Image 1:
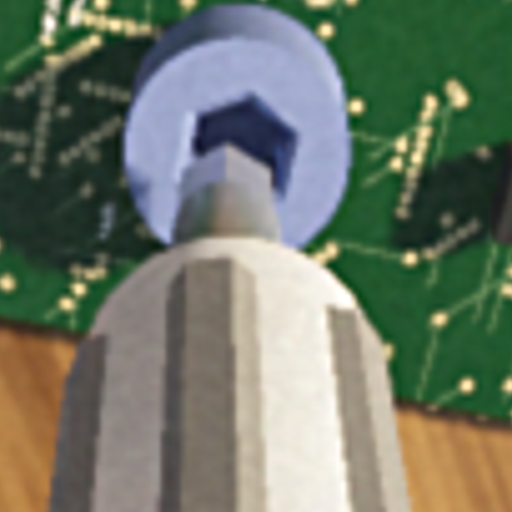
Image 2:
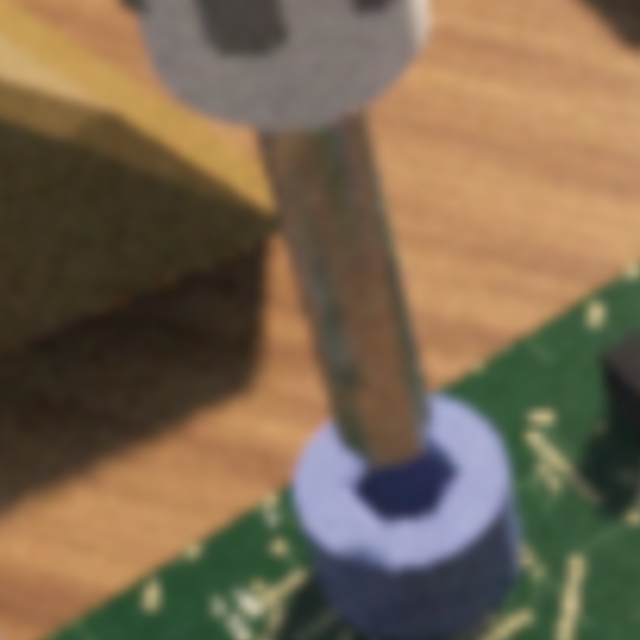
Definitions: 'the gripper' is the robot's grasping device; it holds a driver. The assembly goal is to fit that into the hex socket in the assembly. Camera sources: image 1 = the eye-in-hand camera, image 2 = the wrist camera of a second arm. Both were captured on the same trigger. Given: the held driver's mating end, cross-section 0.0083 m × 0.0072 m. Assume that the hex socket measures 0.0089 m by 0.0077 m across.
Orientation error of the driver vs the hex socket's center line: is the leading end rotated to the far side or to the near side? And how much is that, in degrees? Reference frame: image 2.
Near side, 1.1 degrees
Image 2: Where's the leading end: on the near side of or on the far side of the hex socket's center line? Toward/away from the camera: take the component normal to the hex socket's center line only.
Near side
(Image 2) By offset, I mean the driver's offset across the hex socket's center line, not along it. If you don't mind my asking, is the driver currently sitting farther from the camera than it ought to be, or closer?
closer
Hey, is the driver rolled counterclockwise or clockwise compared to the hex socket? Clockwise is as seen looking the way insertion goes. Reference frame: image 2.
Counterclockwise
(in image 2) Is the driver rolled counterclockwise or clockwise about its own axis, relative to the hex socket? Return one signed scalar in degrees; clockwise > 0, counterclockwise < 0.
-11.3
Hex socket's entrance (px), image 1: [236, 155]
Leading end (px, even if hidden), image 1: [225, 195]
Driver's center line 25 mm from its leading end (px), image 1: [227, 301]
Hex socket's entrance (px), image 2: [400, 478]
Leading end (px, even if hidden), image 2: [387, 434]
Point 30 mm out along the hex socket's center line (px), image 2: [337, 221]
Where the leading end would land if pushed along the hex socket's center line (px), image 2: [401, 490]
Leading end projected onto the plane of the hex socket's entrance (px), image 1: [225, 166]
